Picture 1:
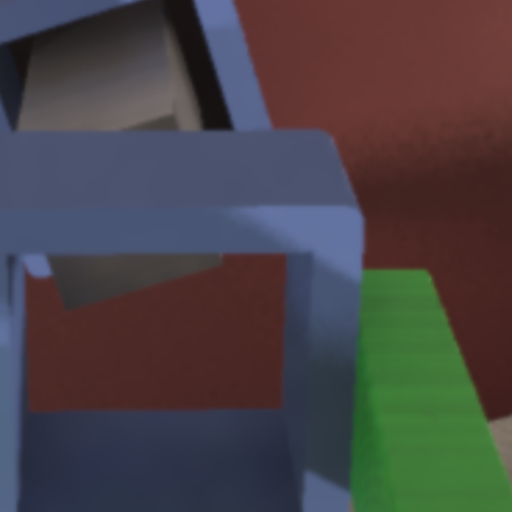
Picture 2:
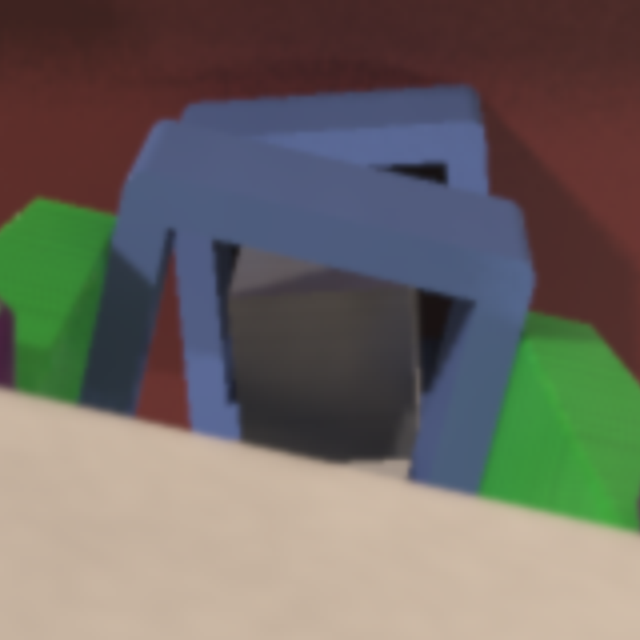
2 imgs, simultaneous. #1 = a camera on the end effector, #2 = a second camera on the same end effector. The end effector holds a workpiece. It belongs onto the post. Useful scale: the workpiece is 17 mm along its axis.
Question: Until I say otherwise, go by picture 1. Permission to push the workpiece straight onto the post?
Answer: No. Roll the workpiece 18° counterclockwise, as seen from its rear end. Move the workpiece 2.9 mm left and 4.7 mm toward the camera. Then guide it straight on.
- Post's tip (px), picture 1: (118, 214)
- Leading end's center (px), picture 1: (155, 294)
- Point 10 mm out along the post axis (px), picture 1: (118, 259)
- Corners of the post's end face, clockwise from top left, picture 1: (10, 163), (173, 113), (222, 264), (65, 311)
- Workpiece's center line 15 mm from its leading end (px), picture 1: (159, 375)
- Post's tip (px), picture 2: (324, 379)
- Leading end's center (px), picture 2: (297, 337)
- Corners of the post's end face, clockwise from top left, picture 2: (227, 298), (409, 286), (420, 458), (242, 469)
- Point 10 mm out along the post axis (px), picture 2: (320, 420)
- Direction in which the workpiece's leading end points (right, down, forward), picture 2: [0.04, -0.29, 0.95]
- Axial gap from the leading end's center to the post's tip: 6.1 mm
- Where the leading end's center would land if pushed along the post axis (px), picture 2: (301, 314)
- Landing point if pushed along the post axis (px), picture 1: (154, 265)
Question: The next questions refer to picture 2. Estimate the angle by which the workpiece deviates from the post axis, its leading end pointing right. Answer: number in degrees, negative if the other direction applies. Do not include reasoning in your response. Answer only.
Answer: 0
